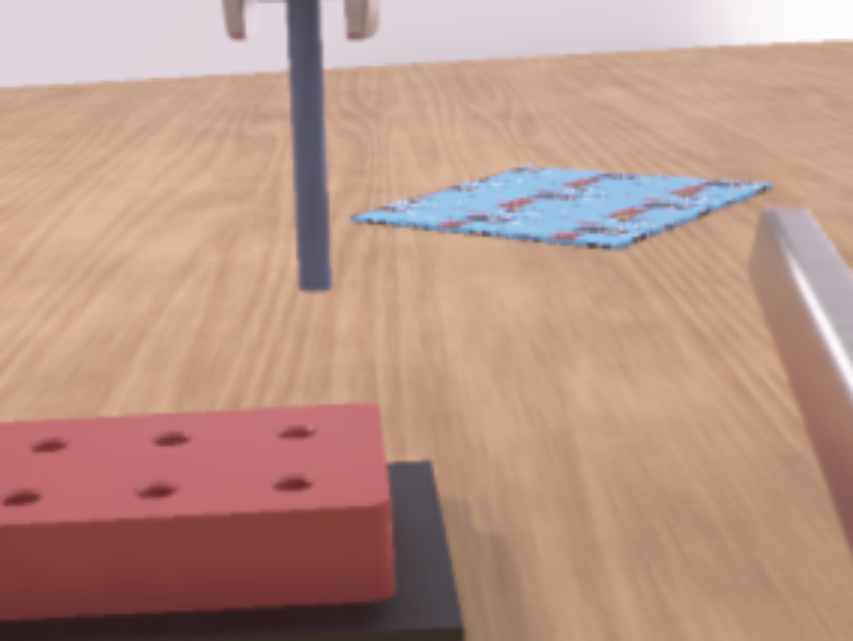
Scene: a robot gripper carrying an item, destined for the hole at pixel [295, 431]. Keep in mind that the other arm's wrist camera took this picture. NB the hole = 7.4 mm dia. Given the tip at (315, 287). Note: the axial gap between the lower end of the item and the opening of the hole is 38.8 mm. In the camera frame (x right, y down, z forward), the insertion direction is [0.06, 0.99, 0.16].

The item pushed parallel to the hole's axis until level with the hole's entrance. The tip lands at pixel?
(328, 497)

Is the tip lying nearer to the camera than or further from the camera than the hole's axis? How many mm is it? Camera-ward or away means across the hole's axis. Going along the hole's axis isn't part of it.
36.0 mm nearer

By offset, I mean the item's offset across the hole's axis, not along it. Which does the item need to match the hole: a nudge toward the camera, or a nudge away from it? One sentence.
It needs a nudge away from the camera.

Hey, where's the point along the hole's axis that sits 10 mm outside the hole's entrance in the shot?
(292, 384)

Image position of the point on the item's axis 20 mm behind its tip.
(310, 176)

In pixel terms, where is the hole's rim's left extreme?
(277, 433)

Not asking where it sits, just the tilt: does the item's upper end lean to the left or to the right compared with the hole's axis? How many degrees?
1 degree right

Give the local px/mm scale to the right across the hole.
4.9

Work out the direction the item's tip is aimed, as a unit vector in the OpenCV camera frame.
[0.04, 0.98, 0.20]

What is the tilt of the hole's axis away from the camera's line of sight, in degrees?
71

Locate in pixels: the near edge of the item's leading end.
(315, 292)
